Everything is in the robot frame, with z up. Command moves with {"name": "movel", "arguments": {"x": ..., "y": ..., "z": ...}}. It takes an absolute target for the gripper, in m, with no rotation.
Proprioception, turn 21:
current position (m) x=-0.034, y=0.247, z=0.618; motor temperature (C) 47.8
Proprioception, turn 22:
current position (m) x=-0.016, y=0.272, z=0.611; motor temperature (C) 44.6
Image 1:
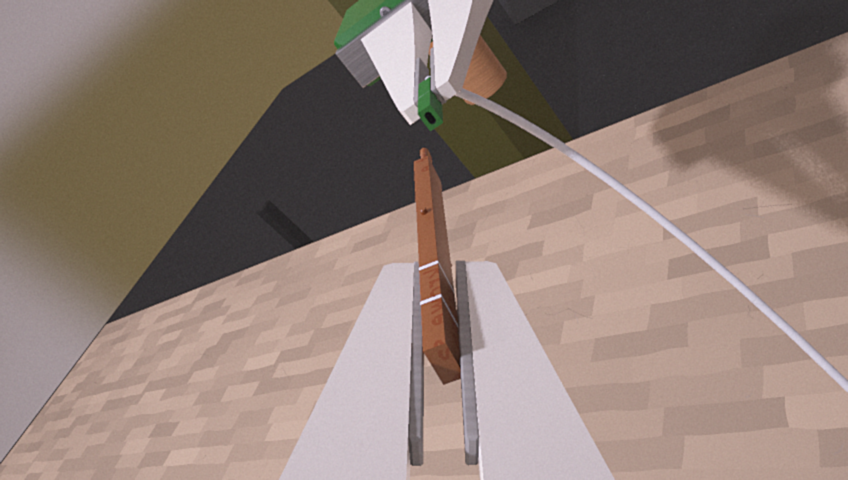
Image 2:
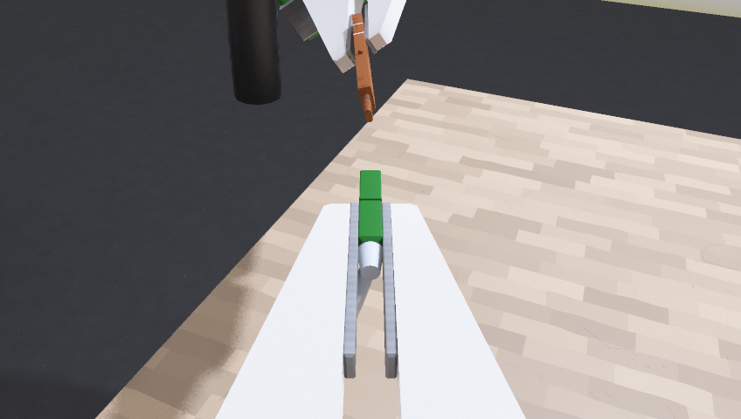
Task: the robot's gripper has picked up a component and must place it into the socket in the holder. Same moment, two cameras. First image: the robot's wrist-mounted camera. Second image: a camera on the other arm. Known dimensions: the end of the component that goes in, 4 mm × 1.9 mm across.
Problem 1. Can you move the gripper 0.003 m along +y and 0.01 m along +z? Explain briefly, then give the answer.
Now at x=-0.016, y=0.272, z=0.611
Move by x=0.000, y=0.003, z=0.010
x: -0.016 + 0.000 = -0.016
y: 0.272 + 0.003 = 0.275
z: 0.611 + 0.010 = 0.621
Answer: {"name": "movel", "arguments": {"x": -0.016, "y": 0.275, "z": 0.621}}
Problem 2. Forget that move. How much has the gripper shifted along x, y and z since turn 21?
x=0.018, y=0.025, z=-0.007
